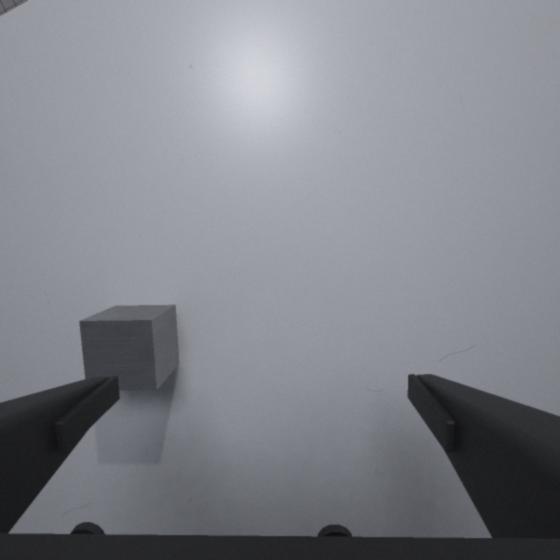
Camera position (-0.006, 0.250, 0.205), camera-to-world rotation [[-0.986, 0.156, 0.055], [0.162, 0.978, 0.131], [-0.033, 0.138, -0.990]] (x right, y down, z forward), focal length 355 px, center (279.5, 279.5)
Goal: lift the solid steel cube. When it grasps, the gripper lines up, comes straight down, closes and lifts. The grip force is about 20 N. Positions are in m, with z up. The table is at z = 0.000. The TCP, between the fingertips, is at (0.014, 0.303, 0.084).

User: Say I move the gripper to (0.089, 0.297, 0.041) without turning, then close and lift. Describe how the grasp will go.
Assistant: The fingers miss it, and close on air.
